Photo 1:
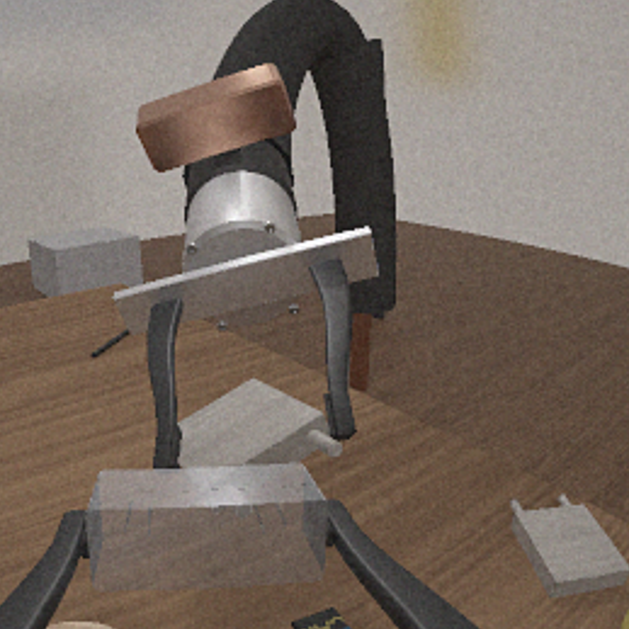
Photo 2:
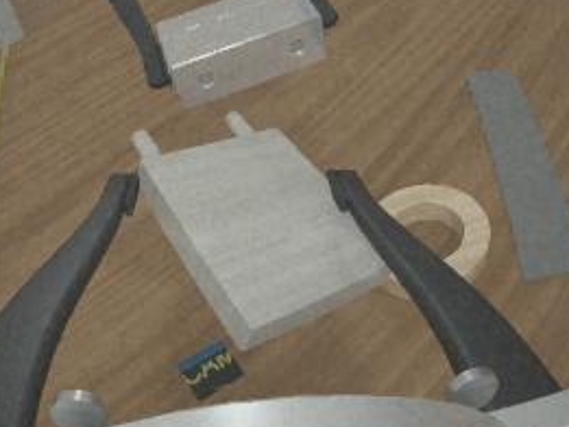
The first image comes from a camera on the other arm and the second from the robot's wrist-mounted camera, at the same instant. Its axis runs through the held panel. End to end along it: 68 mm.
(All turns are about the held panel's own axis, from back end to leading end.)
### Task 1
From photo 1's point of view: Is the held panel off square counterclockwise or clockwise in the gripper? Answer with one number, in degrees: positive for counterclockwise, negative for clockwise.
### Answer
+10
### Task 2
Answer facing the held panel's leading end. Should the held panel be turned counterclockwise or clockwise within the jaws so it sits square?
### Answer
Clockwise
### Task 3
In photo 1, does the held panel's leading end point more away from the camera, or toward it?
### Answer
Toward
